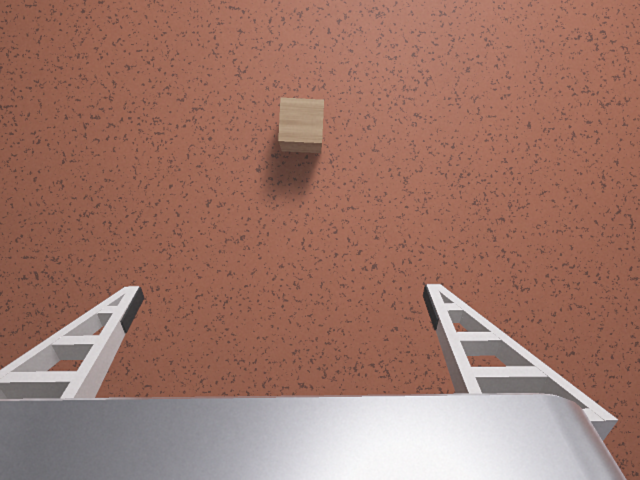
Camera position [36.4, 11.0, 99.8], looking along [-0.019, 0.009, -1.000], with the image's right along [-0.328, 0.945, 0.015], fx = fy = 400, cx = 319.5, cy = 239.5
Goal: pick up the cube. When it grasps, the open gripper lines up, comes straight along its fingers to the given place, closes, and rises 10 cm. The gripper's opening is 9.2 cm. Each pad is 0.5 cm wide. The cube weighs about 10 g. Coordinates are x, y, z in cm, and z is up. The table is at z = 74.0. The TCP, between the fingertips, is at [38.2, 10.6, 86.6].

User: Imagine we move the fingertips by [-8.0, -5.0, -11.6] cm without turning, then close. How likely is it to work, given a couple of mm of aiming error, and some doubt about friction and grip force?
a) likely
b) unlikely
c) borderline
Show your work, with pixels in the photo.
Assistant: Open fingertips: [191, 121] and [339, 121]
Their height above the table: 1.0 cm
Way in: clear.
The fingers overlap it by 2.1 cm from their tips.
Width at the pads: 2.5 cm
Once gripped, the pads press on it head-on.
Weight: about 10 g
Center of mass: [301, 126]
The pads can hold that.
Answer: a

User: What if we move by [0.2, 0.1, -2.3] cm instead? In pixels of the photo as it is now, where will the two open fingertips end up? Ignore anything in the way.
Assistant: [167, 291] and [406, 290]

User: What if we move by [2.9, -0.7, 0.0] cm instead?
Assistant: [91, 368] and [373, 365]

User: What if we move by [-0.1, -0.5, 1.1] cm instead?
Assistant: [112, 286] and [417, 284]

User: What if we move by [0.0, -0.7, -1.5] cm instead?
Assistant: [142, 281] and [394, 279]

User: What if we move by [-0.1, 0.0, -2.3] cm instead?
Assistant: [169, 283] and [408, 281]

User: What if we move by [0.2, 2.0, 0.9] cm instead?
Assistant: [190, 324] and [490, 321]

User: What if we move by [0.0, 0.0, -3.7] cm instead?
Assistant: [181, 282] and [399, 280]
